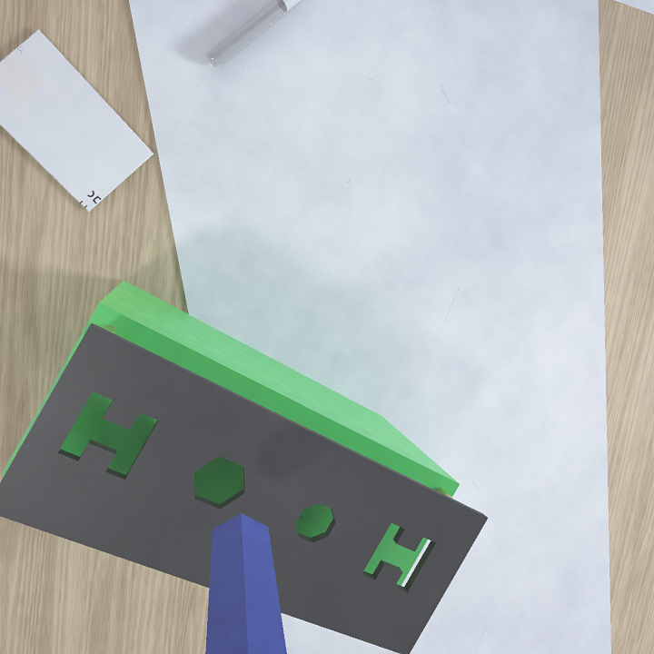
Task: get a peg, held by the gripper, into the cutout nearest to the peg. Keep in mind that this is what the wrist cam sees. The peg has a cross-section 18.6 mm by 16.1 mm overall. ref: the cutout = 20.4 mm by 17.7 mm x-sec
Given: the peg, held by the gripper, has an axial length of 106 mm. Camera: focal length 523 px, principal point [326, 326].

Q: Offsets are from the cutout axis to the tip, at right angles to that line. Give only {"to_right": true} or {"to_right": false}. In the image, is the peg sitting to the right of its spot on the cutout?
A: {"to_right": true}
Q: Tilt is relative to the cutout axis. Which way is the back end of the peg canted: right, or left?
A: It's canted left.
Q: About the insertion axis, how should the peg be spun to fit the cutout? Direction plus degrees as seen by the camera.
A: CCW 2°
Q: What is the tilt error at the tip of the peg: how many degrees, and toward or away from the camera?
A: 4° away from the camera
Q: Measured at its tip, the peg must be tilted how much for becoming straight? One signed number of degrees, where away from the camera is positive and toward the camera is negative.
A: -4°
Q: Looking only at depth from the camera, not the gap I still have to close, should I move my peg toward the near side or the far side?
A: Toward the near side.
